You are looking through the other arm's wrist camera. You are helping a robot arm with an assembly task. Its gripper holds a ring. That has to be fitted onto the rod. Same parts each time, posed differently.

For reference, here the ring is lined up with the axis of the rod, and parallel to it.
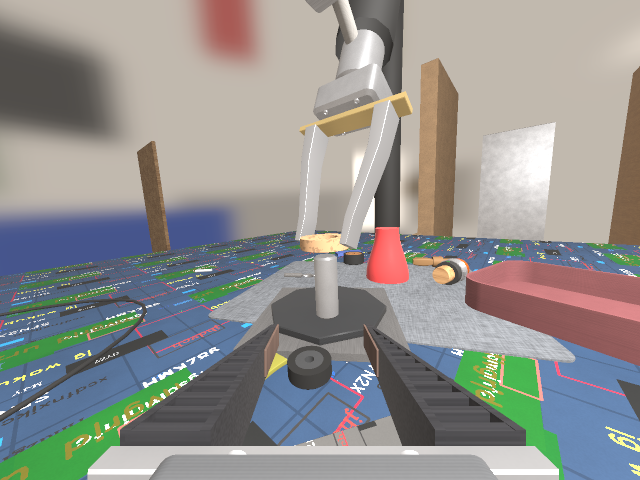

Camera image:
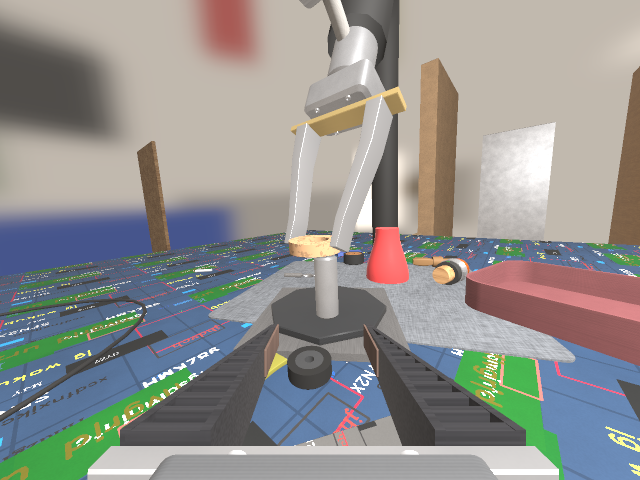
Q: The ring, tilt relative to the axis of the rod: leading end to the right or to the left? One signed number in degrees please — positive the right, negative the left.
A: -0.1
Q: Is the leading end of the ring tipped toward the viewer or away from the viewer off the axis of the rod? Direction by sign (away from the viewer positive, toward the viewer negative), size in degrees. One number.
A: +2.4
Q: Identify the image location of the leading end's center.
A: (315,250)
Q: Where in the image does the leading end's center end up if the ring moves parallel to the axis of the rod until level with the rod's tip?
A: (315,258)

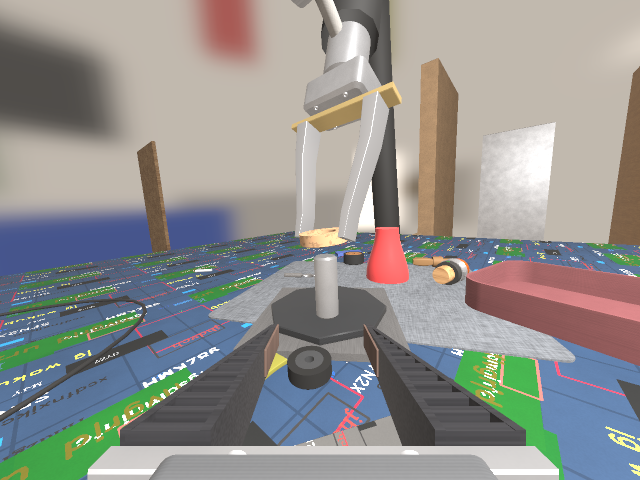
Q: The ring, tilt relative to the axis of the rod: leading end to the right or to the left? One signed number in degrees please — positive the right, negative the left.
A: +4.1
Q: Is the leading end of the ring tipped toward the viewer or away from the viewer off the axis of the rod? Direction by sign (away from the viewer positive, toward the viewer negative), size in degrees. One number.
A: +1.4
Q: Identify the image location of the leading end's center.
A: (324,242)
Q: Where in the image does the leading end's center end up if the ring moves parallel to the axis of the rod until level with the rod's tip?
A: (324,254)

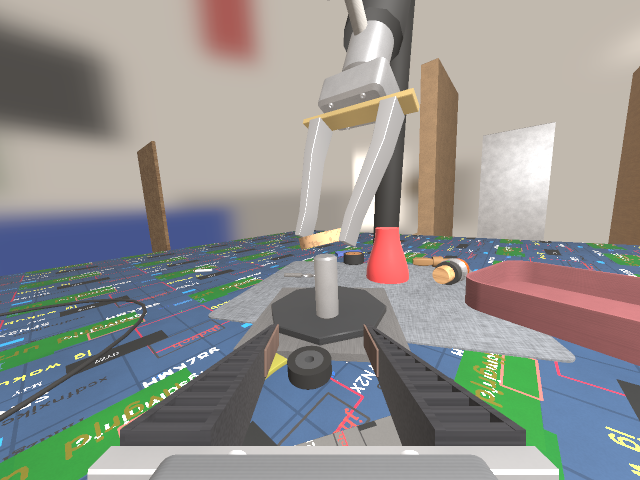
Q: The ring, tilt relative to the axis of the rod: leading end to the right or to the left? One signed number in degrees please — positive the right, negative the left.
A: +10.9
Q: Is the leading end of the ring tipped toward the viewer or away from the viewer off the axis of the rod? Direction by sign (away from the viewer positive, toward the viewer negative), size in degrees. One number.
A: -8.2
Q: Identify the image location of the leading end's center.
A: (325,243)
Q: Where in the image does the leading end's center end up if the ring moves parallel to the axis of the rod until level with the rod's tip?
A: (325,255)

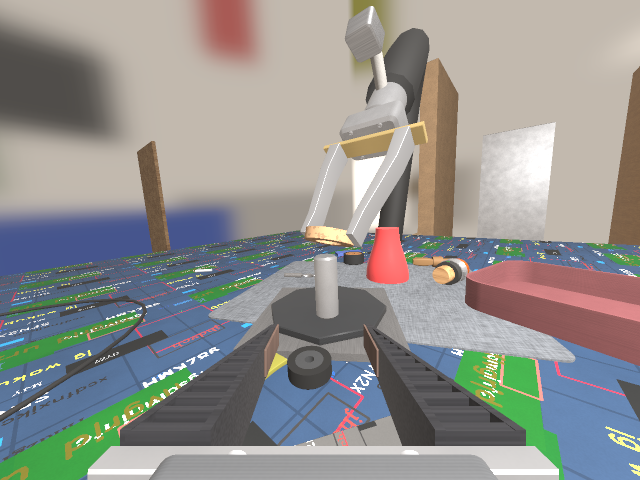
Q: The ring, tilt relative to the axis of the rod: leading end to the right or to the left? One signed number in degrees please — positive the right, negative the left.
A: -11.1
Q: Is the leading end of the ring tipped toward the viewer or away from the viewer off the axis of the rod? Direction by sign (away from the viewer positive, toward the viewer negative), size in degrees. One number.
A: -15.2
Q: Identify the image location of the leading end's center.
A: (328,242)
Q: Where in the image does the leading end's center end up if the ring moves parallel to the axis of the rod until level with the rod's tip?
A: (329,256)

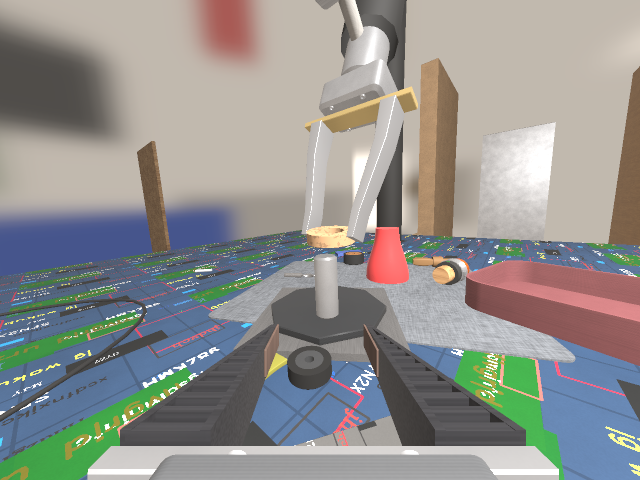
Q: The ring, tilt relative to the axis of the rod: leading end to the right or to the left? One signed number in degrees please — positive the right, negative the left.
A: +0.6
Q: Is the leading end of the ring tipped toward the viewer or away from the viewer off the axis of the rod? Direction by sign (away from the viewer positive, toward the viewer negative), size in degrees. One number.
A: +6.0
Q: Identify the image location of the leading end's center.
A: (331,241)
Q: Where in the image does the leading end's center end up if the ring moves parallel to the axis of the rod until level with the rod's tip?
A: (331,254)

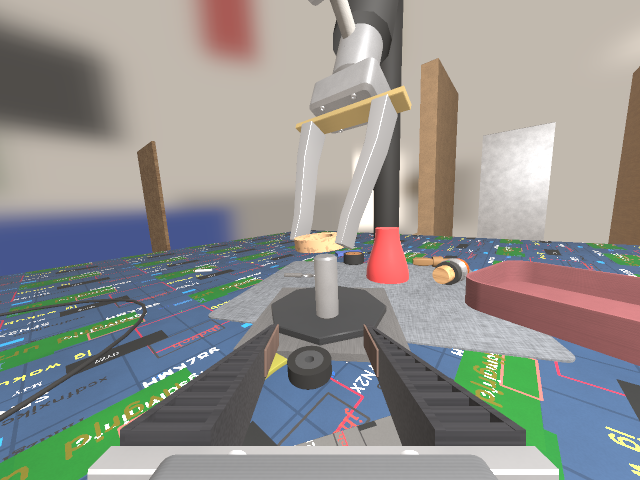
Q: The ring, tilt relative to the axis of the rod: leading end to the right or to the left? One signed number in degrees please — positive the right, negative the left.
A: +2.8
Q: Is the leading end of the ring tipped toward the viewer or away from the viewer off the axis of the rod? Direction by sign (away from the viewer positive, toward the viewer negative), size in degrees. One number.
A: +0.4
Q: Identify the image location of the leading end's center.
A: (320,247)
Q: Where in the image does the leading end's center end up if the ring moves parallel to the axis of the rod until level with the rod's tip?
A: (321,257)
